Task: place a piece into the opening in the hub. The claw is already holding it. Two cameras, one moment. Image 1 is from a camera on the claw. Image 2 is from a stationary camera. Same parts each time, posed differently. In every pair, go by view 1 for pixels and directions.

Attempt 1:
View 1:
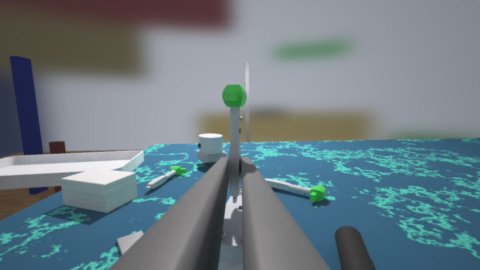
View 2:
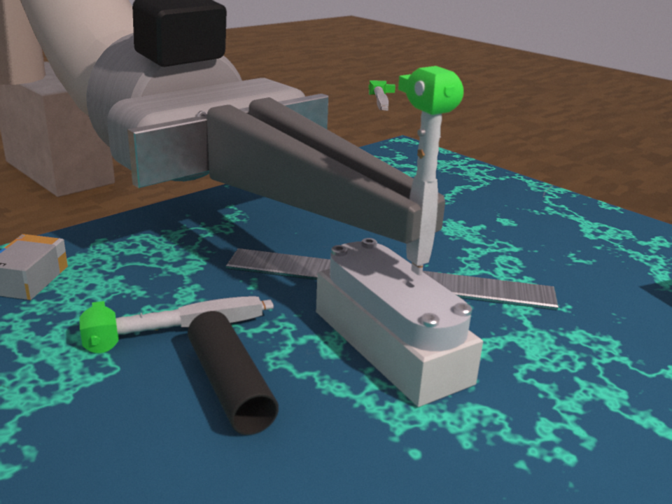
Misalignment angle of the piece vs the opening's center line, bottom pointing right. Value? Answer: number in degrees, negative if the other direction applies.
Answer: -1
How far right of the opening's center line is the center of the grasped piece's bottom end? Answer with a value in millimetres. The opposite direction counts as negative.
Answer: -3.4
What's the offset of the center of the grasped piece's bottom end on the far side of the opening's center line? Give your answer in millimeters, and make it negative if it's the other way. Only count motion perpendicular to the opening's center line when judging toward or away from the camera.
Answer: 0.5
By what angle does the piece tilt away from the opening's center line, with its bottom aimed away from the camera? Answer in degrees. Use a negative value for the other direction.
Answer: 0
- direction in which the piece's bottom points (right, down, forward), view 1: [0.00, 0.99, 0.13]
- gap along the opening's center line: 3.9 mm

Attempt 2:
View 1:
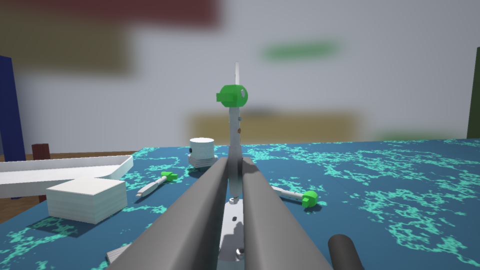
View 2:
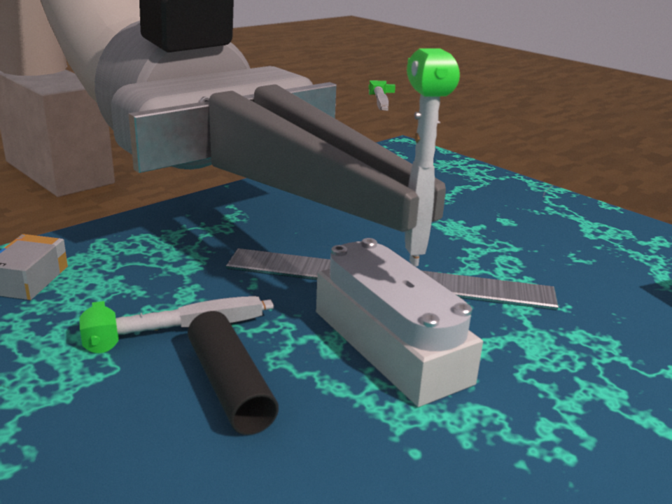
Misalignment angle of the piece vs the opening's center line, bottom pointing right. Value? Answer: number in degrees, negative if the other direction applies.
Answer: 0
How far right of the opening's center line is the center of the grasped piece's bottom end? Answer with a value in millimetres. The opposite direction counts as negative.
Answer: 1.4
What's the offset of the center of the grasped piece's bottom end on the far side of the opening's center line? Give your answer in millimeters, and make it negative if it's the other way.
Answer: 2.8
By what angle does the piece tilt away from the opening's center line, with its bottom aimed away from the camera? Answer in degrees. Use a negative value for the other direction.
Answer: 1
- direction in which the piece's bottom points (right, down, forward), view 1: [0.02, 0.99, 0.14]
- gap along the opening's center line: 10.2 mm

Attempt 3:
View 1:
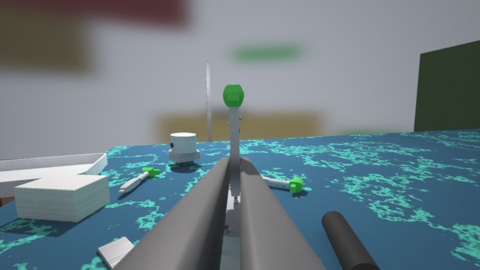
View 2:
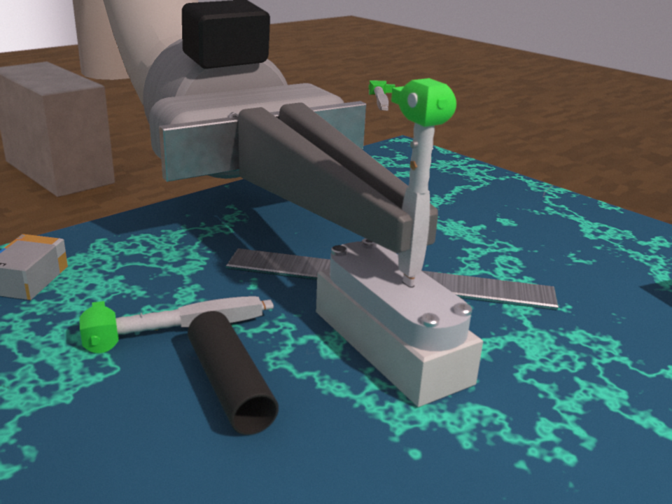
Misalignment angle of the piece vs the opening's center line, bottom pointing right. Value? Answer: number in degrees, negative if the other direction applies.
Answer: 0
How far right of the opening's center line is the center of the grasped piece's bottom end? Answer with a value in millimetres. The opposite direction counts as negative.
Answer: 0.0
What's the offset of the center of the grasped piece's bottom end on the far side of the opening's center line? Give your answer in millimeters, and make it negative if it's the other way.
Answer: 0.0
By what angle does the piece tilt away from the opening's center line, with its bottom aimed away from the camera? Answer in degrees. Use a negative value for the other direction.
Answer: 0
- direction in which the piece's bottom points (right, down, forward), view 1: [0.02, 0.99, 0.13]
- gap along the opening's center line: 0.1 mm

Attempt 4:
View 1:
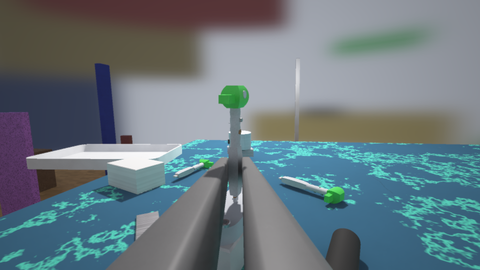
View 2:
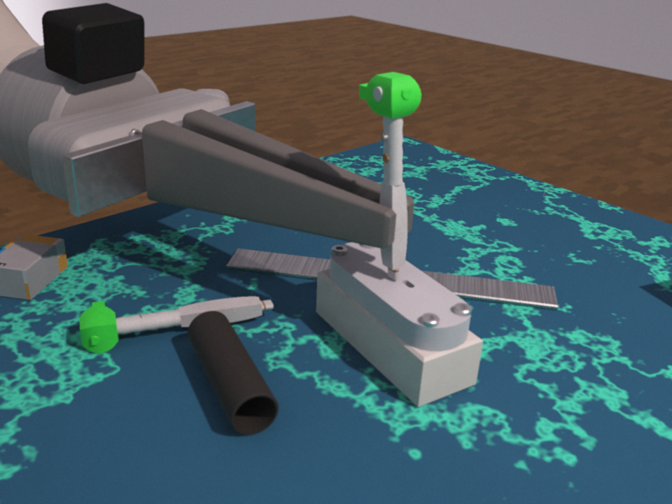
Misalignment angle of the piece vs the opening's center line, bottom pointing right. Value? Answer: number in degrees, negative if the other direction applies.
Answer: -1
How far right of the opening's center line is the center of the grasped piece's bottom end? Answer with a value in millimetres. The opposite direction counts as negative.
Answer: 0.5
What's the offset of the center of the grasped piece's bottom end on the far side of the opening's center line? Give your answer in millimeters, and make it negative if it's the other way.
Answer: -6.0
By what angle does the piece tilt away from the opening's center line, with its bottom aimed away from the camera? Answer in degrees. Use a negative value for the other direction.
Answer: 5
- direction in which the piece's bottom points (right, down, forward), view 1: [0.00, 0.98, 0.21]
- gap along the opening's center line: 0.9 mm

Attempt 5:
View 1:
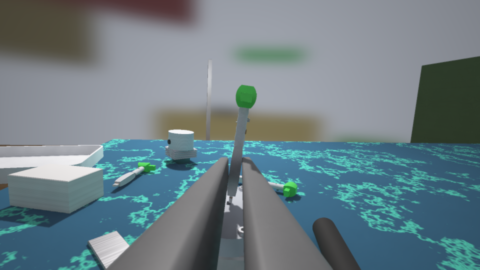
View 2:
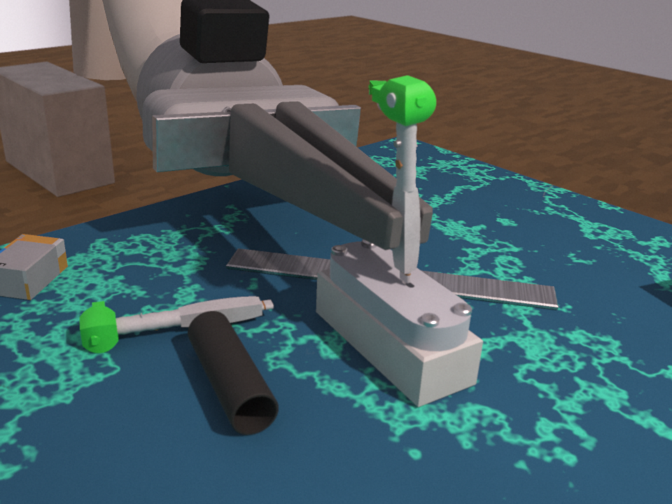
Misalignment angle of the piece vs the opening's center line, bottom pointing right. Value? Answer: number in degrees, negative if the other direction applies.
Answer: -6
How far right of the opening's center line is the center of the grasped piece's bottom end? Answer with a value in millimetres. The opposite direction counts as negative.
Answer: 1.0
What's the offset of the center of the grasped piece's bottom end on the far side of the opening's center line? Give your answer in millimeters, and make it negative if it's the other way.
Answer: -0.8
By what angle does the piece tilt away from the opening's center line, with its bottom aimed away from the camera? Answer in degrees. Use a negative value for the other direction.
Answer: 0
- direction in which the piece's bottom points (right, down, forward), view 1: [-0.14, 0.98, 0.13]
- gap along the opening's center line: 1.6 mm
